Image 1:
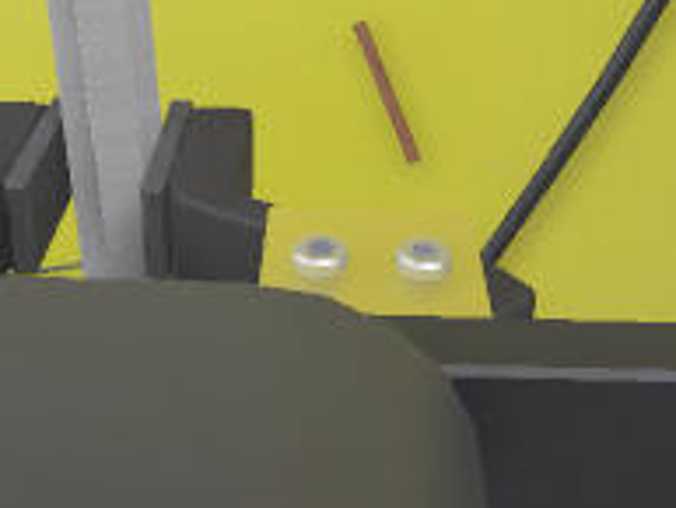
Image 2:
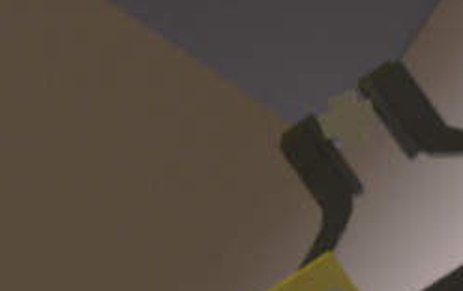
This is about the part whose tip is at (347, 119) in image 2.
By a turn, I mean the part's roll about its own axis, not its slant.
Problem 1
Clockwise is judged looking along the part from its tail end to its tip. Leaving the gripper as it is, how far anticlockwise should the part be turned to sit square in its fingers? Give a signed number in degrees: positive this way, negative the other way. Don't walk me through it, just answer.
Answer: -17
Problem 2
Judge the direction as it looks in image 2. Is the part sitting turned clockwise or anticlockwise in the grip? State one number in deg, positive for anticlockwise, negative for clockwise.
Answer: -17
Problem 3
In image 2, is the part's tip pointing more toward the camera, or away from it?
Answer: toward
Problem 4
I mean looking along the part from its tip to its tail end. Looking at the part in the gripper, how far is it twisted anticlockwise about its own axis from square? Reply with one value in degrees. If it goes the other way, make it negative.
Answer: -17
